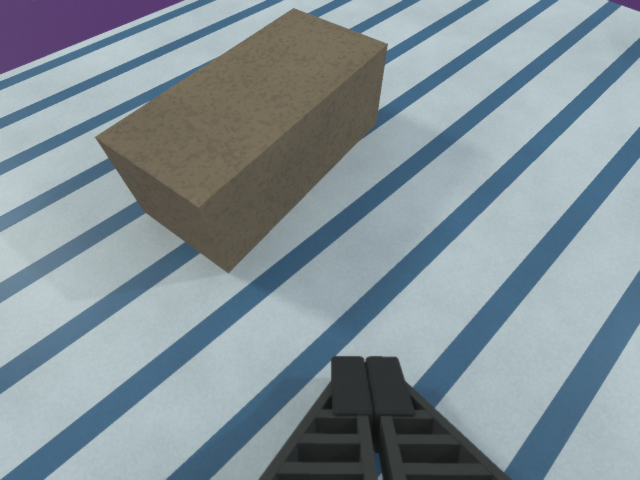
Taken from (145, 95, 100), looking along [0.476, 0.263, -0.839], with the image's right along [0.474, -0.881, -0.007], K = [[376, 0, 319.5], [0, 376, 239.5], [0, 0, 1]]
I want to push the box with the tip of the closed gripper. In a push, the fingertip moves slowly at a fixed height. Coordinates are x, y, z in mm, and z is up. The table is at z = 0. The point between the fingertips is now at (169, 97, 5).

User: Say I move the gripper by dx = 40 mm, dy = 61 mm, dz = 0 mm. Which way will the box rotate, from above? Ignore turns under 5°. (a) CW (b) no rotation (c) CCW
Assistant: a

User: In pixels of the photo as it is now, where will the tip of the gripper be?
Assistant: (249, 178)

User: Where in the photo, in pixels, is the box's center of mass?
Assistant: (263, 129)
